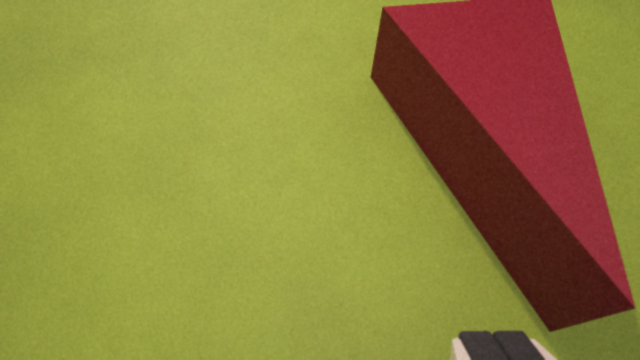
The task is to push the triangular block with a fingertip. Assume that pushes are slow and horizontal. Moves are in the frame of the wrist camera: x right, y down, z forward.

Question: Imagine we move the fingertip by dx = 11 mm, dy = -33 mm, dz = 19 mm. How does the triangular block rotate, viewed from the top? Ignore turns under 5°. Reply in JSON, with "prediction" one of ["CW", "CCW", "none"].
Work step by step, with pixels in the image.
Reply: The push goes from (488, 347) to (497, 199).
In the image, it goes mostly up.
The center of mass is at (484, 107). Projected to the push's height, it's at (477, 119).
The push's line passes right of the center of mass.
Pushing up, right of the center of mass, turns it counterclockwise.
Answer: {"prediction": "CCW"}
